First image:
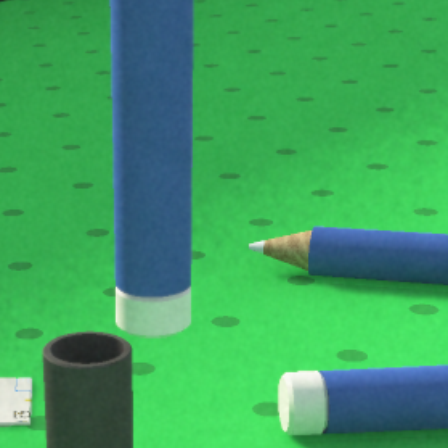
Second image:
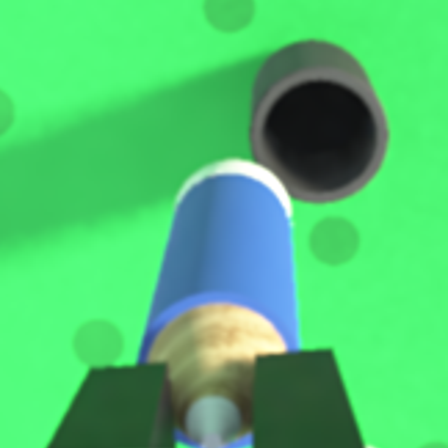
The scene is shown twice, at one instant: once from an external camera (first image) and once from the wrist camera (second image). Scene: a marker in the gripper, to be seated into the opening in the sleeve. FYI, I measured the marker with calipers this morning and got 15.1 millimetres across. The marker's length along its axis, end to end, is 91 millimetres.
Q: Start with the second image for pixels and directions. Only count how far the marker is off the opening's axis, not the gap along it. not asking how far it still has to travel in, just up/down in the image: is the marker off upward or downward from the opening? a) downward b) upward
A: a
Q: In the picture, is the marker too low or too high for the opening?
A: It's too low in the picture.
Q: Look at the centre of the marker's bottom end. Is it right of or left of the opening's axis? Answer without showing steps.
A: Left
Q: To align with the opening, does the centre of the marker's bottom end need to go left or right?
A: Right
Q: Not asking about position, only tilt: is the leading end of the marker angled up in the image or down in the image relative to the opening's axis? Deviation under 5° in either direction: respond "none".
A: none
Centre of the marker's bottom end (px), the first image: [153, 325]
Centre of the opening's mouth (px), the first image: [87, 348]
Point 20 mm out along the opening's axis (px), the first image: [84, 258]
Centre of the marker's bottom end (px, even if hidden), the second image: [232, 216]
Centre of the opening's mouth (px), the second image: [319, 136]
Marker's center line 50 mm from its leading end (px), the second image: [223, 312]
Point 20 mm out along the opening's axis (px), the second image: [324, 161]
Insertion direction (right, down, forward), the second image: [-0.05, -0.12, 0.99]
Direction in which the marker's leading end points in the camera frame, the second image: [-0.05, -0.12, 0.99]
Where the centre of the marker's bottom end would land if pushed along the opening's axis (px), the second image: [233, 205]
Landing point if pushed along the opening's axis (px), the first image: [153, 359]
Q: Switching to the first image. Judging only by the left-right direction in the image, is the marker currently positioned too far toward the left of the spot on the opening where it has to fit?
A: No
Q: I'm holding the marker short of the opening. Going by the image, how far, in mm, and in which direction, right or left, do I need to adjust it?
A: 13.7 mm, left
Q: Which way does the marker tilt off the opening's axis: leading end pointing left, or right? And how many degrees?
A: Right, 0.1°
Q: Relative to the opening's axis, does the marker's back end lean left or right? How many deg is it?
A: Left, 0.1°
